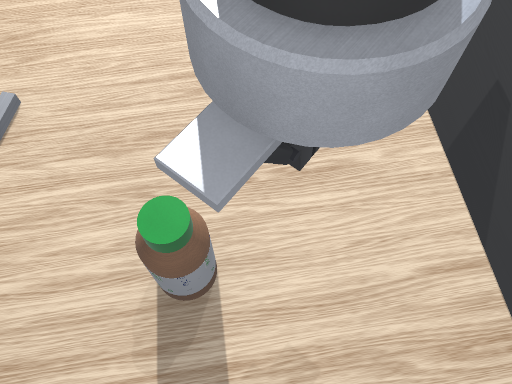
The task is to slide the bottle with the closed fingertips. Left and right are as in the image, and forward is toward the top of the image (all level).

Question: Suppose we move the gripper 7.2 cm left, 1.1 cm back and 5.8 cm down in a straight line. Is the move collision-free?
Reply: No.
